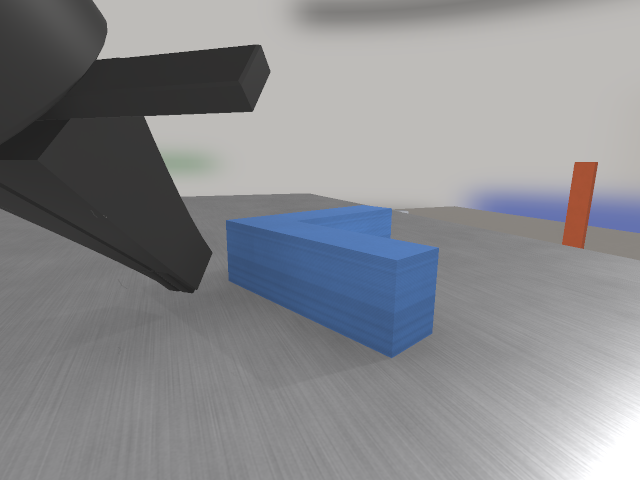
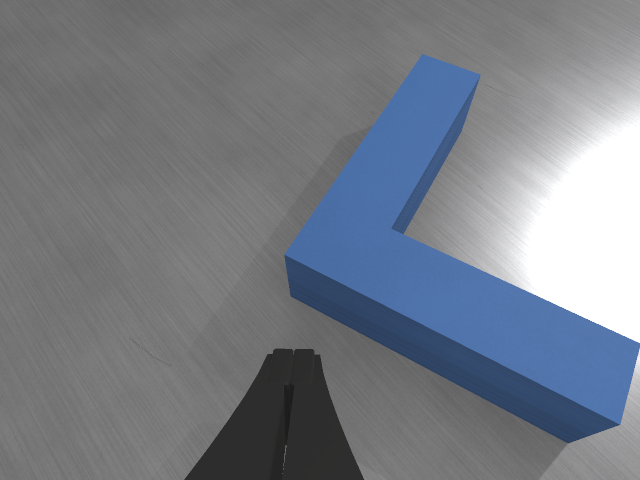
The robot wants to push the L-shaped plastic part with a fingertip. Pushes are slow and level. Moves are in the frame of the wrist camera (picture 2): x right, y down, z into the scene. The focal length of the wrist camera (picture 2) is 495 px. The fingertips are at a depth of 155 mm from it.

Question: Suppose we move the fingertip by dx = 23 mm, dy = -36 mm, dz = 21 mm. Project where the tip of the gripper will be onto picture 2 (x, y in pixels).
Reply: [362, 259]

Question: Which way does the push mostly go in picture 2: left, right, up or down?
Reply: up

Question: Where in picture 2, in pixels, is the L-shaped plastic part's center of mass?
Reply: [422, 239]

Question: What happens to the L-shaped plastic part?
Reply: It slides, and turns clockwise by about 10° (seen from above).
